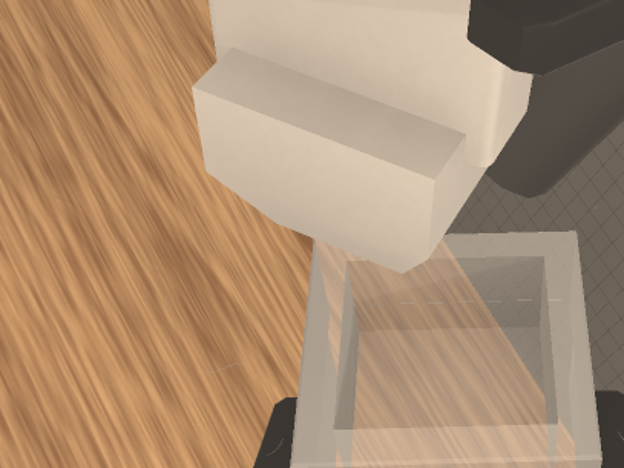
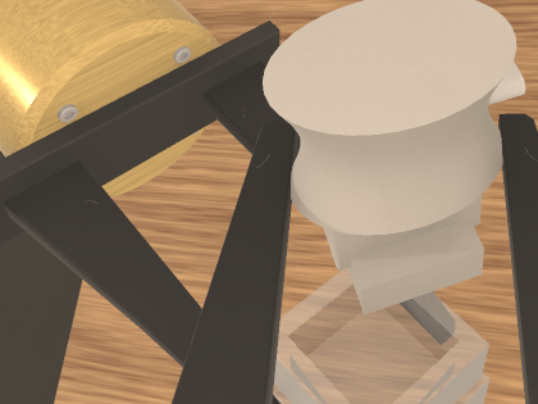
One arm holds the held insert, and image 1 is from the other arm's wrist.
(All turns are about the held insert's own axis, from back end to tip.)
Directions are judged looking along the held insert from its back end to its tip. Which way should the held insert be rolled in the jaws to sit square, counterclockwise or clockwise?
Clockwise
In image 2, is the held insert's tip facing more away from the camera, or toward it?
Away
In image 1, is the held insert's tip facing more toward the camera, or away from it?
Away
